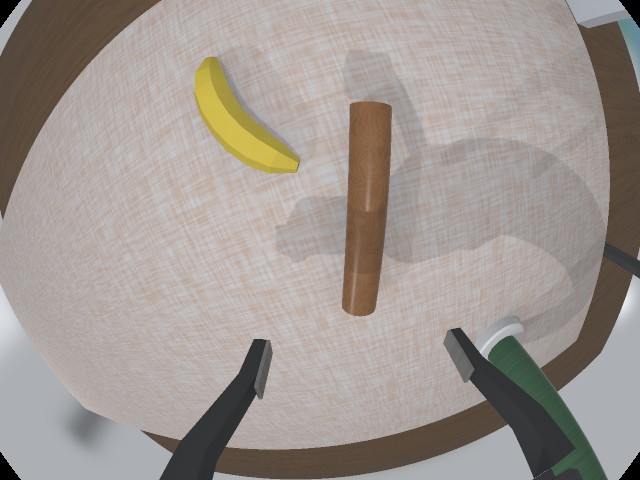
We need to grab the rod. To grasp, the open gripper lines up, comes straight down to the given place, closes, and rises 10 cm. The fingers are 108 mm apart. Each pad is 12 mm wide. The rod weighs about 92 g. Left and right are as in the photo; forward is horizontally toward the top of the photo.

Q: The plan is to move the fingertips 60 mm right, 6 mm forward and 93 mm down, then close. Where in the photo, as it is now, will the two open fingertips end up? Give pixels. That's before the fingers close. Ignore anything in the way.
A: (355, 269) and (458, 264)

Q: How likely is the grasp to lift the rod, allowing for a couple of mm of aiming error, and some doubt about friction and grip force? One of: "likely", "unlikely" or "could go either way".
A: unlikely
